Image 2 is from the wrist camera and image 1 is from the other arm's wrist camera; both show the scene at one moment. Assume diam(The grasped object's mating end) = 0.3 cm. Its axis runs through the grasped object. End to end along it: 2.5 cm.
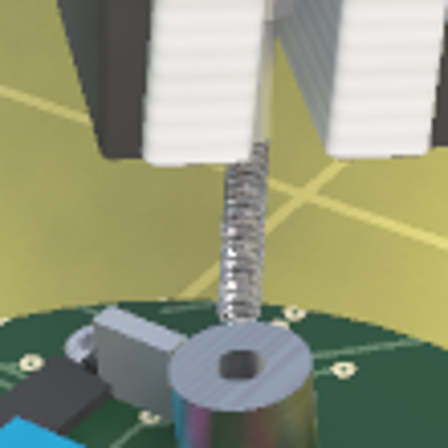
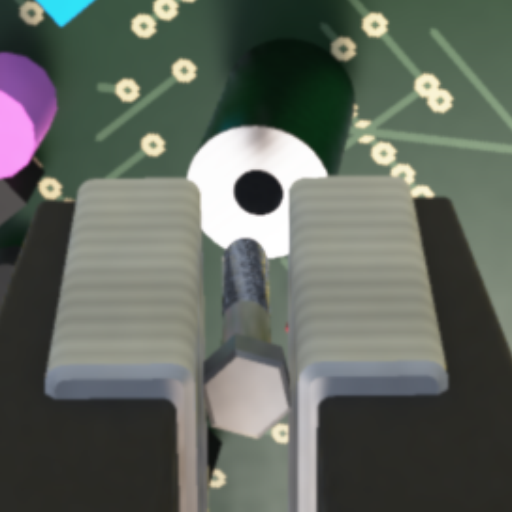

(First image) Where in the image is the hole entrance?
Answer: (240, 365)
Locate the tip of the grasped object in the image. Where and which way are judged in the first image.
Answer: (239, 314)
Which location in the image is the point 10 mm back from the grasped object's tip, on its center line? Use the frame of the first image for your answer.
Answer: (246, 179)
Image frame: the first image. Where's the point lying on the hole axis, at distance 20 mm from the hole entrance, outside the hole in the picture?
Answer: (218, 127)
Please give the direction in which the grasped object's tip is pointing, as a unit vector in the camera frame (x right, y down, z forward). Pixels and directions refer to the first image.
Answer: [-0.08, 0.94, 0.32]
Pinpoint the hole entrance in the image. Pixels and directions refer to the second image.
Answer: (258, 193)
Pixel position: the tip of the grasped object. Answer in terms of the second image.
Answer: (245, 257)
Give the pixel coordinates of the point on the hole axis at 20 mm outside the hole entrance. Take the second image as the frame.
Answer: (209, 337)
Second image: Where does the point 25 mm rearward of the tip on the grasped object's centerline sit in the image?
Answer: (246, 395)
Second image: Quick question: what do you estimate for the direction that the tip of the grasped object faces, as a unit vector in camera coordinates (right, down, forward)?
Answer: [-0.01, -0.30, 0.95]
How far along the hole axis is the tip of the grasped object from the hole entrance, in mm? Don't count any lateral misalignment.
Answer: 5.9 mm
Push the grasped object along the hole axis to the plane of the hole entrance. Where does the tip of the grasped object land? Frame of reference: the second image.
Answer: (258, 218)
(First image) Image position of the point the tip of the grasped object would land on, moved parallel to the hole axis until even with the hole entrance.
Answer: (245, 381)
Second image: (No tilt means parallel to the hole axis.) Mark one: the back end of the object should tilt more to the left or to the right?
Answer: left
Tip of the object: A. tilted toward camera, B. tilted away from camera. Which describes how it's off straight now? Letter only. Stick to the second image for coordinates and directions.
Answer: B
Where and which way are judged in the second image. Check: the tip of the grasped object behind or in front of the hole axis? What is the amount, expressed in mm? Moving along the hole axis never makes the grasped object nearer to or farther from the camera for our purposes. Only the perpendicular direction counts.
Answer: Behind, 1.9 mm
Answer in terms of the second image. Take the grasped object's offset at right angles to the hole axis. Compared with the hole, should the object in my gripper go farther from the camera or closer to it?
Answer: It should go closer to the camera.
